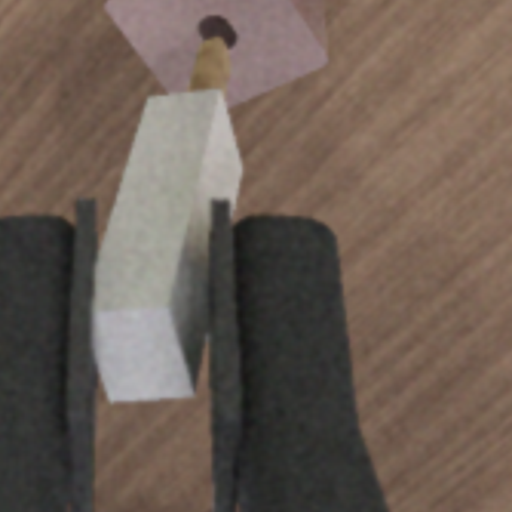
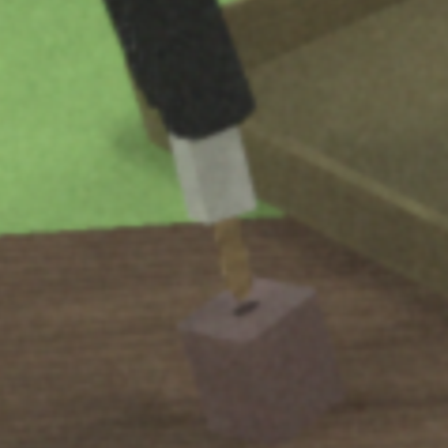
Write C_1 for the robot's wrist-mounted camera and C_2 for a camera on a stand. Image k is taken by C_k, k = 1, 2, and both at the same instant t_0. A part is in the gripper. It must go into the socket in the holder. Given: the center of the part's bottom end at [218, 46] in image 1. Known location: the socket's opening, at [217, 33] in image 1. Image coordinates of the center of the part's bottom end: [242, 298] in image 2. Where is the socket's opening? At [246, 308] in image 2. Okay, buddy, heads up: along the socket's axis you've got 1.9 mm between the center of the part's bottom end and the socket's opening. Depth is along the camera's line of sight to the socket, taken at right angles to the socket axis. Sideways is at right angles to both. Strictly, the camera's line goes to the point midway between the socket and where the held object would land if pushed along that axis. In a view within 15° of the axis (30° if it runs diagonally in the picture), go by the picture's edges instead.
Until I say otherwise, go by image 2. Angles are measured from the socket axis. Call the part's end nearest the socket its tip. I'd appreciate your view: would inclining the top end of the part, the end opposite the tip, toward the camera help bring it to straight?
Yes
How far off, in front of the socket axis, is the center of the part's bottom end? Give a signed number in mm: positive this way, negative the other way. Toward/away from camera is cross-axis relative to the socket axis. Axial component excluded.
0.1
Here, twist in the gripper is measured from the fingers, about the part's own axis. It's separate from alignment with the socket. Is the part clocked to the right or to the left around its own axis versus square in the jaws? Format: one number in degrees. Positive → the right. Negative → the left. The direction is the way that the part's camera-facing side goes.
14.3
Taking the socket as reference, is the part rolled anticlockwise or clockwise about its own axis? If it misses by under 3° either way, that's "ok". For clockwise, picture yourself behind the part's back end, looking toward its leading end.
Clockwise
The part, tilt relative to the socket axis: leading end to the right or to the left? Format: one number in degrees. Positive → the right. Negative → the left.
-4.0
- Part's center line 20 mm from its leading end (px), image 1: [183, 179]
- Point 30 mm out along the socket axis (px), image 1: [216, 273]
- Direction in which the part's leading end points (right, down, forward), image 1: [0.17, -0.48, 0.86]
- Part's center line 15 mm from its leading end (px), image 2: [220, 204]
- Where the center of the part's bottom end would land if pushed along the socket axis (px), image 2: [246, 308]
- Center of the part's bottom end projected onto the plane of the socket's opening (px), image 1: [218, 33]
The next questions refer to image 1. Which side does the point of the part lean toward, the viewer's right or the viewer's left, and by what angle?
The viewer's right, 7.7°
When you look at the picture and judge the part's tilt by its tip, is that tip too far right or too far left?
The tip is too far right.
